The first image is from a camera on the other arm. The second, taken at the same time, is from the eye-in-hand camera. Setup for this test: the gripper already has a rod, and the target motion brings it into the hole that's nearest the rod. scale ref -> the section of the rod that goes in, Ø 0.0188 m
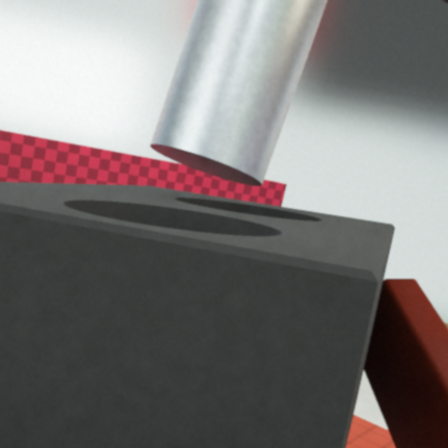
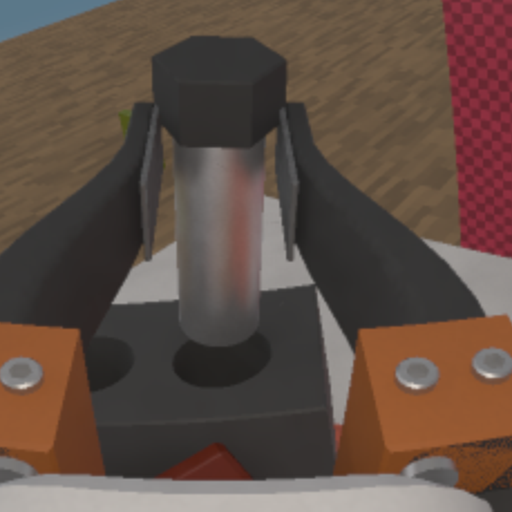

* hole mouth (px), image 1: [247, 208]
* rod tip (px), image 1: [205, 165]
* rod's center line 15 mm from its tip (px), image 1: [237, 73]
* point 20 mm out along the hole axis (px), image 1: [269, 74]
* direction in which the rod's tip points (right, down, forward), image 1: [-0.33, 0.94, 0.11]
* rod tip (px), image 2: [219, 319]
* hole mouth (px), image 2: [222, 356]
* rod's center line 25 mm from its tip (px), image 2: [219, 239]
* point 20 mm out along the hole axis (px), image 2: [206, 288]
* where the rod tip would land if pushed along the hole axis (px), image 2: [223, 337]
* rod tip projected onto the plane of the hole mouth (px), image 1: [200, 201]
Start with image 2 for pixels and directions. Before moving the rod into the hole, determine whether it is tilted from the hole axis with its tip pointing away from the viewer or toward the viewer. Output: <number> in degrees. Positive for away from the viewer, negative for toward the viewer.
10
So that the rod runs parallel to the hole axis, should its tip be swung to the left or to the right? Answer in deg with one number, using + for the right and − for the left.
9
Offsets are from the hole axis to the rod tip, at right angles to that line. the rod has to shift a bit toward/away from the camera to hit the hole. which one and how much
toward, 8 mm
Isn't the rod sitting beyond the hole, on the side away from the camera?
Yes
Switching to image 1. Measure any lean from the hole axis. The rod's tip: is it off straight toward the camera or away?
Toward, by 8°.
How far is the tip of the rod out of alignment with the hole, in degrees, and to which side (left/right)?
11 degrees, left
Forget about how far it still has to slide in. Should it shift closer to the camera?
Yes
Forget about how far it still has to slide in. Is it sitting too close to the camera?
No
